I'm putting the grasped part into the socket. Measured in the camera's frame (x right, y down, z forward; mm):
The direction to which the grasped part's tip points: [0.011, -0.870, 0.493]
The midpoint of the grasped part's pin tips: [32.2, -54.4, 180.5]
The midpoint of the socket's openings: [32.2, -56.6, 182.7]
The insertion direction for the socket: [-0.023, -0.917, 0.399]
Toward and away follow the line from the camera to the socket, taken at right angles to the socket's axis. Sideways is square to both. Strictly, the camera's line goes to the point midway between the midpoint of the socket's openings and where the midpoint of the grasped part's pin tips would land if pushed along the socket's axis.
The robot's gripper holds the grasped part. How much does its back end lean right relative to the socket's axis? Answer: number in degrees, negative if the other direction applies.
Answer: 0
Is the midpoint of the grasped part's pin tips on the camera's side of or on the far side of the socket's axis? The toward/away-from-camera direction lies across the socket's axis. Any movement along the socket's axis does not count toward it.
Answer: camera's side
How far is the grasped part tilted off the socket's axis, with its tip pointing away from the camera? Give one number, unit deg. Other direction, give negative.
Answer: +6
